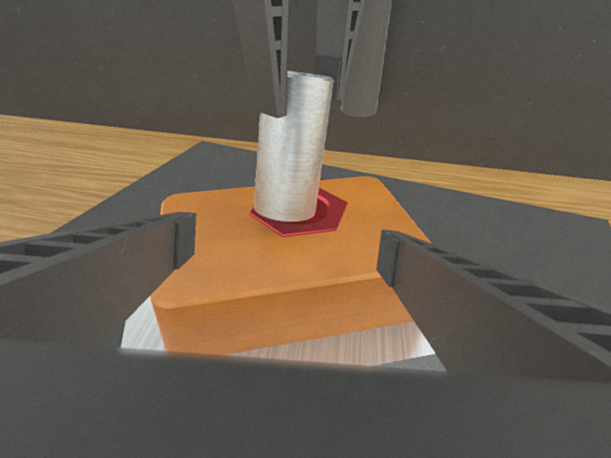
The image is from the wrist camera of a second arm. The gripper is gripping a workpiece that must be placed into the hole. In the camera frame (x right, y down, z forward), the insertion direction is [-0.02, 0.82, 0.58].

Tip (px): (284, 208)
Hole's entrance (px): (299, 206)
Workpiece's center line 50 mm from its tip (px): (294, 114)
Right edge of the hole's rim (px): (328, 207)
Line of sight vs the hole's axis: 58°
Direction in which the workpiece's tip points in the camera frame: [-0.12, 0.90, 0.41]
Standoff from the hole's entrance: 7.8 mm
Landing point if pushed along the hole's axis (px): (284, 220)
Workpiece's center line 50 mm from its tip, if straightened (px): (283, 118)
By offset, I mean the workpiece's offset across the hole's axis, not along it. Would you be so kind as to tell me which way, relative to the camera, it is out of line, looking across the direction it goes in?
Toward the camera
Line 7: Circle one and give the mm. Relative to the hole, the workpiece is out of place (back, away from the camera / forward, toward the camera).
Forward, toward the camera, 14.4 mm
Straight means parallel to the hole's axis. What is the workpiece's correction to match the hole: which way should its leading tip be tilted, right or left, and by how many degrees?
Right, 6 degrees
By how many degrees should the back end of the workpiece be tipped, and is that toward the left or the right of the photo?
6°, toward the left.
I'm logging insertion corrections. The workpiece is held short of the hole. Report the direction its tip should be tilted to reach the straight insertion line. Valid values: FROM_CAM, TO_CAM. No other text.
FROM_CAM
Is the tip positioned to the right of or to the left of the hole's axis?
Left
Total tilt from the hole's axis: 12°
